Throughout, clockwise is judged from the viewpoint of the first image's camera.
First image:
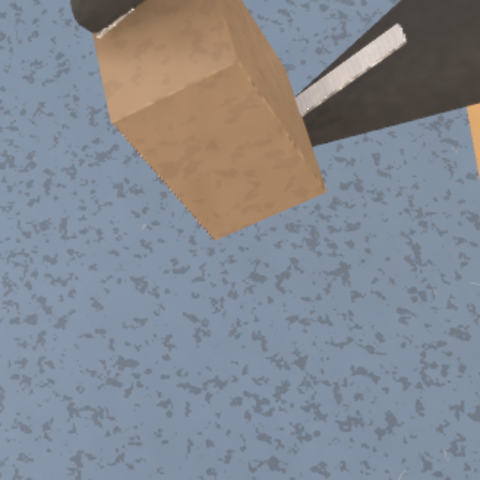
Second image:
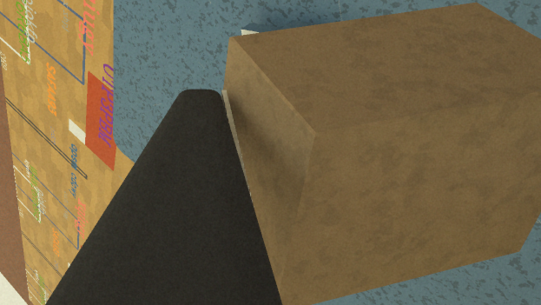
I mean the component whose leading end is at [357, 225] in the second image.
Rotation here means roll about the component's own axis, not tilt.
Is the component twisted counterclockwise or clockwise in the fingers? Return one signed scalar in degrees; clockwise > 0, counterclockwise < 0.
+16

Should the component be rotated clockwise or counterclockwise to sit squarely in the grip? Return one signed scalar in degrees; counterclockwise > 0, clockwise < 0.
+16
